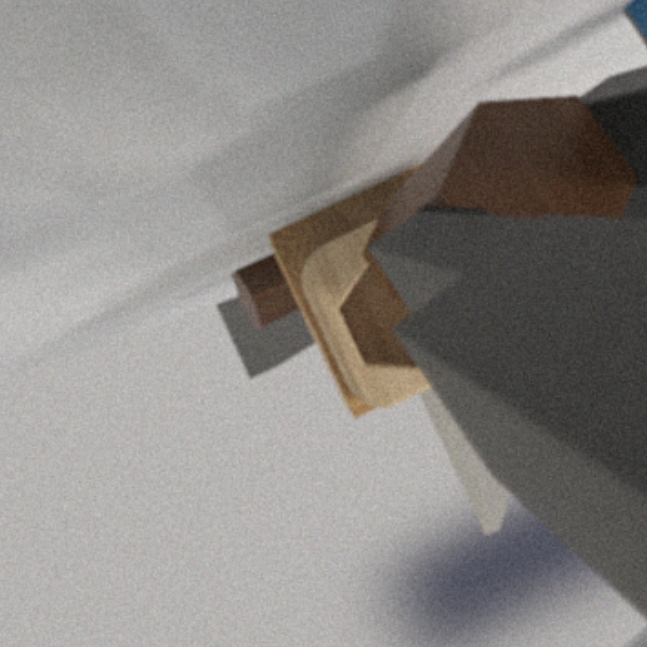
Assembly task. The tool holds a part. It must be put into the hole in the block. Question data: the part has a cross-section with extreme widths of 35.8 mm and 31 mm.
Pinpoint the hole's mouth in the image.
(398, 313)

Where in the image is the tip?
(415, 249)

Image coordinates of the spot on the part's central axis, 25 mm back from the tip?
(428, 243)

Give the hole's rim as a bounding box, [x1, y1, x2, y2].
[341, 259, 455, 368]

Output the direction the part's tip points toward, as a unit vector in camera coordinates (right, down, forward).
[-0.14, 0.15, 0.98]

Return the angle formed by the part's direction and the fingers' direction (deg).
10

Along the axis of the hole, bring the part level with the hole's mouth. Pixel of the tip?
(408, 253)

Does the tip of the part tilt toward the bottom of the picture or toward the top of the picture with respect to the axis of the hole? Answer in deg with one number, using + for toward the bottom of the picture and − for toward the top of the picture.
0

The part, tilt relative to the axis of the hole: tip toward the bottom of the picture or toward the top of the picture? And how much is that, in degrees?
0°

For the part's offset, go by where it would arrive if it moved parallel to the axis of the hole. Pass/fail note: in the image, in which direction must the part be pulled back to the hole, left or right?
Left

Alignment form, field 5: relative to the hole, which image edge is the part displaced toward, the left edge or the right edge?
Right edge

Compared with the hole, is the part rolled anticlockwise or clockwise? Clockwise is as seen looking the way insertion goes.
anticlockwise

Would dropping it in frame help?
Yes

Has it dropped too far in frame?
No
